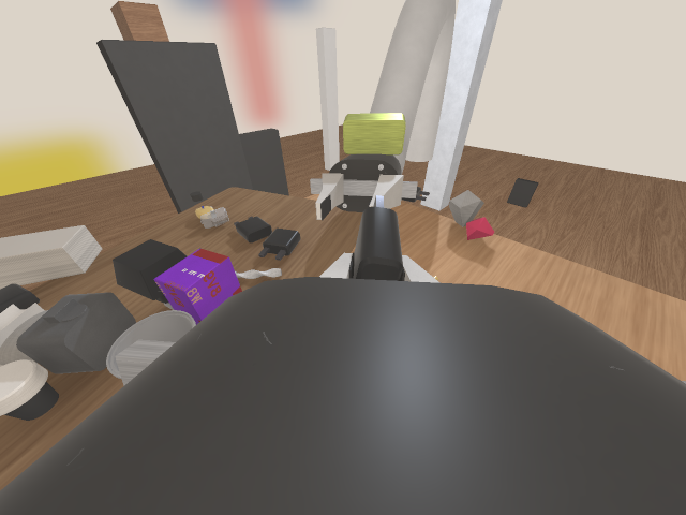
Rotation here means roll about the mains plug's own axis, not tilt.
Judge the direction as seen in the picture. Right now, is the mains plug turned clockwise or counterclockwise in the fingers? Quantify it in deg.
8° clockwise
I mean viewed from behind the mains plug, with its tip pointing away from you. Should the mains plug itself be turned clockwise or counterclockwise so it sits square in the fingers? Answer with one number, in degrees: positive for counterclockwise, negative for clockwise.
+8
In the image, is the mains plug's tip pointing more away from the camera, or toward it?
away
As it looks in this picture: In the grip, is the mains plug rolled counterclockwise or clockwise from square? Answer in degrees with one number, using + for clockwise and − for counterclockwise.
+8
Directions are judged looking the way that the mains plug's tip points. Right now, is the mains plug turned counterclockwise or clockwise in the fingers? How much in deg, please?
8° clockwise
